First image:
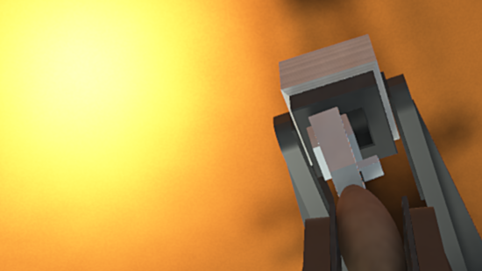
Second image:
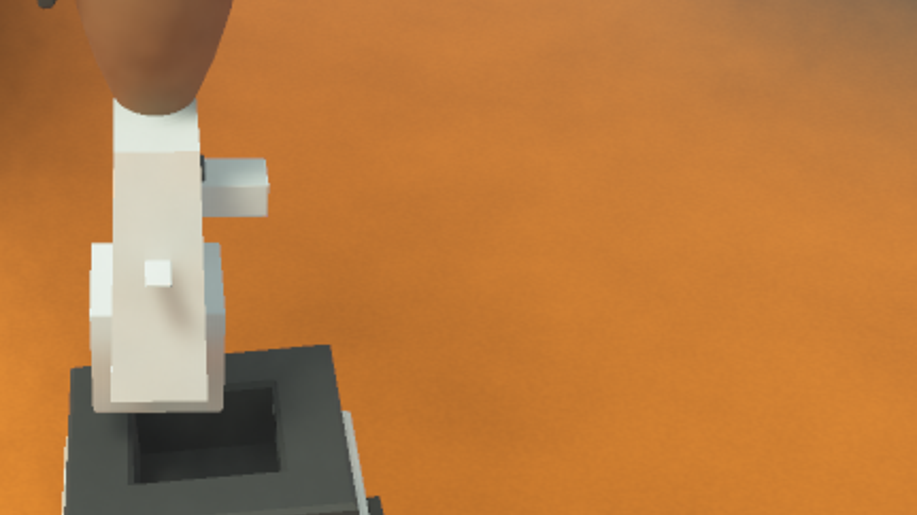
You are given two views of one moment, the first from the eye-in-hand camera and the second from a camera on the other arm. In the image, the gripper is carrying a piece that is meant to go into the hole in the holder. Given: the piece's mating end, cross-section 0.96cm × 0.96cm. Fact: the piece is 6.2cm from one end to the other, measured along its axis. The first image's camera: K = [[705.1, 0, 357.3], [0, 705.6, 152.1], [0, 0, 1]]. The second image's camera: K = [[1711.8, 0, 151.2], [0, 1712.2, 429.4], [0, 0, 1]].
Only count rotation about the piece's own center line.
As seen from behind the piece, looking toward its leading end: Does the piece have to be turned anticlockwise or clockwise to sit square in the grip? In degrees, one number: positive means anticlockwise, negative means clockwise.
-11
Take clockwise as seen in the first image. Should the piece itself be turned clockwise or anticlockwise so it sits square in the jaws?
Clockwise
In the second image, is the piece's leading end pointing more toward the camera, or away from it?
Away
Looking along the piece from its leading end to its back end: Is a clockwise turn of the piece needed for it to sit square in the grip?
No
